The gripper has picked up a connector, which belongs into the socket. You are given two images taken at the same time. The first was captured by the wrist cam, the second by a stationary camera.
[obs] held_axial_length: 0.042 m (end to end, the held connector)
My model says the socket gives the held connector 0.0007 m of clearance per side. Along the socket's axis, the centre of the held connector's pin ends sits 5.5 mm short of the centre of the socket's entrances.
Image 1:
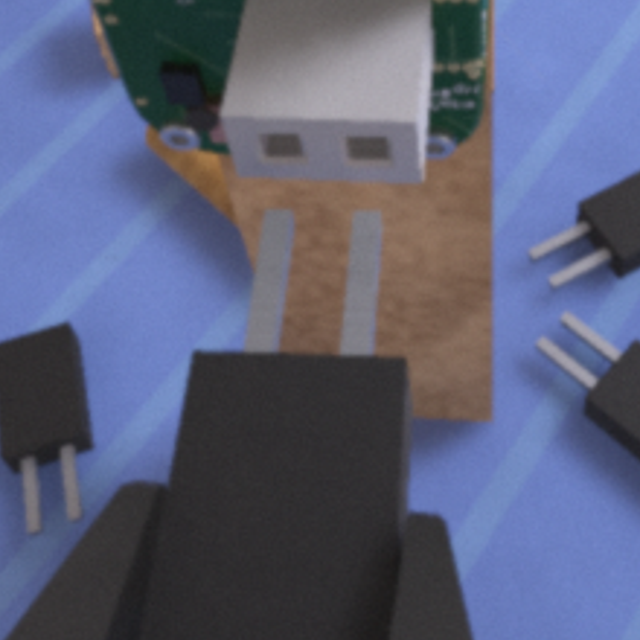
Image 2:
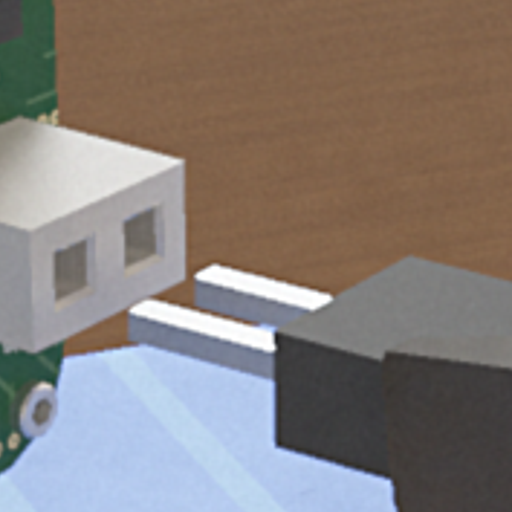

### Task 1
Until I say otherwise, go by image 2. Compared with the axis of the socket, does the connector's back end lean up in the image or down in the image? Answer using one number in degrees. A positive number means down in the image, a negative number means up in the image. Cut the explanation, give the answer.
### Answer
-1

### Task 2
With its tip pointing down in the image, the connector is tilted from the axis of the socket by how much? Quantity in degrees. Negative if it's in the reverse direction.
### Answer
1

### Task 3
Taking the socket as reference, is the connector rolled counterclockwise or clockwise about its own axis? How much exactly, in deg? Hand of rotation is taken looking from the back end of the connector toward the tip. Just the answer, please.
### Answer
0 degrees

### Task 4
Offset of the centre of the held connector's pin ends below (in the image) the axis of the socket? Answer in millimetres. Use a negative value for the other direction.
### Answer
2

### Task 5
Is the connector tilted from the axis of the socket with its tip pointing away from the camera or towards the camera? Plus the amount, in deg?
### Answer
1 degree towards

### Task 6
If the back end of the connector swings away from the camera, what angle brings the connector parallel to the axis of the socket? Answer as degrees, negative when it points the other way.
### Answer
-1

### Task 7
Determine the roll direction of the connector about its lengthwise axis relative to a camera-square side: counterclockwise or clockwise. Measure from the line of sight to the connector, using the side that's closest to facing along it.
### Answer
Counterclockwise

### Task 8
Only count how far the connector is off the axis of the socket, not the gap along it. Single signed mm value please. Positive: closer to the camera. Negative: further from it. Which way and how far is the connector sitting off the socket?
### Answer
-2

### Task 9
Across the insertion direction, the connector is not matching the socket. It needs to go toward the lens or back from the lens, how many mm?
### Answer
Toward the lens, 2 mm.

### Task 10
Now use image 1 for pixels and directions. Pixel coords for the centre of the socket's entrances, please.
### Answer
(323,150)

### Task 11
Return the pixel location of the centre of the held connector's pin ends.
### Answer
(323,217)

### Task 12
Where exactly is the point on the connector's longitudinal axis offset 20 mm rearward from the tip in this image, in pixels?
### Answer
(298,436)

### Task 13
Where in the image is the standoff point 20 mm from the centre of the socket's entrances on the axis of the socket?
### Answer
(292,355)

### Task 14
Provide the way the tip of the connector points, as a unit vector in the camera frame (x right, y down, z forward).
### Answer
[0.08, -0.75, 0.66]

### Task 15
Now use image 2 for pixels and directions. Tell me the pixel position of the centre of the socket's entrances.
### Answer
(110,255)

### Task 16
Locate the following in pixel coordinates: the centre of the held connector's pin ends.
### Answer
(172,303)

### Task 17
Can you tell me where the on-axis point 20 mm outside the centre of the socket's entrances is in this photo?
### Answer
(327,318)

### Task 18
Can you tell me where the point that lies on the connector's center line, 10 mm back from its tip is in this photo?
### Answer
(282,333)

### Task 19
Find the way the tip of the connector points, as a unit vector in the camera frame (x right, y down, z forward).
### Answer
[-0.86, -0.23, 0.46]

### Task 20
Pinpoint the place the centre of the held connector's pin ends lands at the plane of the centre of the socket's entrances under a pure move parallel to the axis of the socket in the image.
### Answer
(114,286)

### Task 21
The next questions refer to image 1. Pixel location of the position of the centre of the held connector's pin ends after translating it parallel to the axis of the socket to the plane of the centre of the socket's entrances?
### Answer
(330,167)

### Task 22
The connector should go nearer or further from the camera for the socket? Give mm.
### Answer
Nearer, 2 mm.

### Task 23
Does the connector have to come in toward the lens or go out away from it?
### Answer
in
